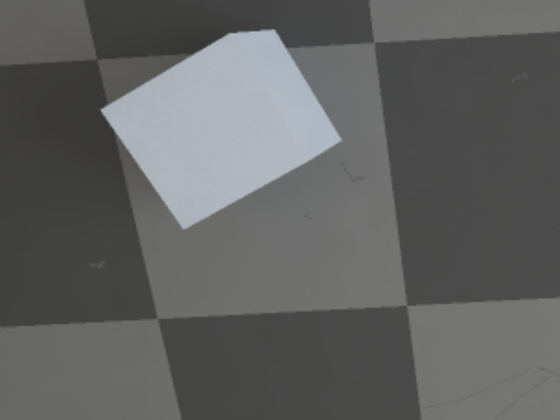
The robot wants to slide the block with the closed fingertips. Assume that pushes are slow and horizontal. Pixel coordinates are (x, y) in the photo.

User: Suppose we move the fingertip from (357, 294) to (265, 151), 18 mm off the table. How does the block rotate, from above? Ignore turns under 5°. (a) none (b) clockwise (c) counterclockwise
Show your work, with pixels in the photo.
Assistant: In the photo, it goes mostly up.
The center of mass is at (230, 126). Projected to the push's height, it's at (216, 131).
The push's line passes right of the center of mass.
Pushing up, right of the center of mass, turns it counterclockwise.
Answer: c
